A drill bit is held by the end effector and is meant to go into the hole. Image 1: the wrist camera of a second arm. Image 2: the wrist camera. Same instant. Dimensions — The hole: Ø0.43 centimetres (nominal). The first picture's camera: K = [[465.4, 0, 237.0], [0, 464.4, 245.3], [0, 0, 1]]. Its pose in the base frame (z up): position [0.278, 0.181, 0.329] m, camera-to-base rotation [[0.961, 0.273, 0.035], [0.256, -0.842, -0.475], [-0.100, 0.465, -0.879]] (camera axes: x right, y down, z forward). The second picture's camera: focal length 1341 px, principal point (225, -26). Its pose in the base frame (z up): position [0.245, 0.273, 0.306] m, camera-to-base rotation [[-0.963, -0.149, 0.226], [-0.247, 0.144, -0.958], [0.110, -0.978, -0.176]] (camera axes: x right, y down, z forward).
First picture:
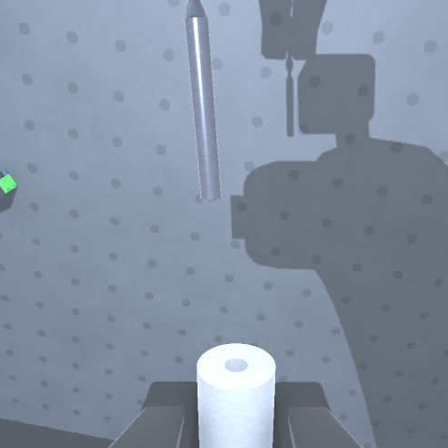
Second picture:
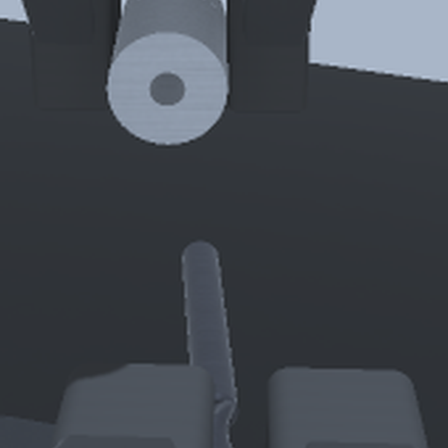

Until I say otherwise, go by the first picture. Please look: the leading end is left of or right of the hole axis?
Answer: Left

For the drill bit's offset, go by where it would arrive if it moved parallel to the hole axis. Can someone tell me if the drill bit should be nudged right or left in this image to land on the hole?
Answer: It should be nudged right.

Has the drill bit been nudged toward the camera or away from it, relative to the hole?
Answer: Away from it

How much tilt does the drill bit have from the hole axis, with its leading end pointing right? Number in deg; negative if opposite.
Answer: 4

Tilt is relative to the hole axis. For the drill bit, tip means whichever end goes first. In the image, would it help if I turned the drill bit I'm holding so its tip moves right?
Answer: No

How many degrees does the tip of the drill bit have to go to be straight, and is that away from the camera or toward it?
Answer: 4°, toward the camera

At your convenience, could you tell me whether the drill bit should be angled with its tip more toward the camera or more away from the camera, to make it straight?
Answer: Toward
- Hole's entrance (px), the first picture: (236, 365)
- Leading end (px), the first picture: (211, 199)
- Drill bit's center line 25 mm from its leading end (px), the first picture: (198, 41)
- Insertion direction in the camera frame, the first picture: [0.00, 0.94, 0.35]
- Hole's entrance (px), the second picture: (167, 89)
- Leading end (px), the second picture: (199, 256)
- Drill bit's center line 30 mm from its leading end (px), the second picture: (217, 424)
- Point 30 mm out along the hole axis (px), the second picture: (155, 205)
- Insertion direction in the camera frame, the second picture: [0.00, -0.30, 0.95]
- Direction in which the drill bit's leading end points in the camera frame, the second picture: [-0.06, -0.24, 0.97]
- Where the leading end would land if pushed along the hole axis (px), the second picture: (203, 132)
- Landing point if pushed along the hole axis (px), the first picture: (213, 347)
